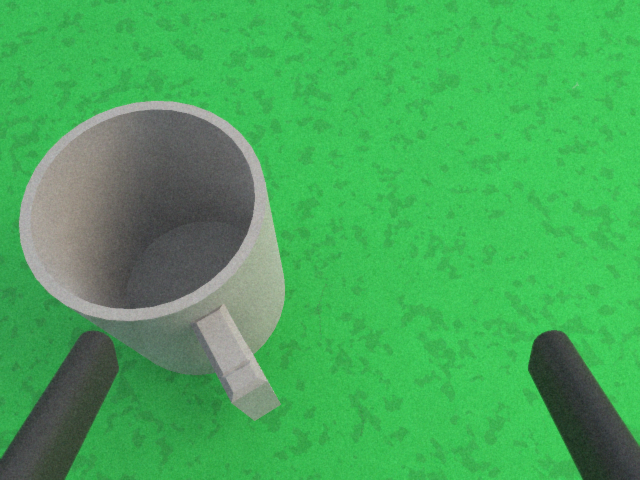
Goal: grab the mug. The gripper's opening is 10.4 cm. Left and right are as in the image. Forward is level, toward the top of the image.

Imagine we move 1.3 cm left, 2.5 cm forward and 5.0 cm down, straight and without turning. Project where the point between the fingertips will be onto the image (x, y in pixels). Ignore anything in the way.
(285, 313)

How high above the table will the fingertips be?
5.8 cm

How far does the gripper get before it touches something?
About 2.2 cm

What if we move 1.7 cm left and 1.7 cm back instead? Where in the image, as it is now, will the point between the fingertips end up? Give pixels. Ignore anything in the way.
(251, 423)

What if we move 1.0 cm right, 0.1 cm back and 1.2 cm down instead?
(360, 368)
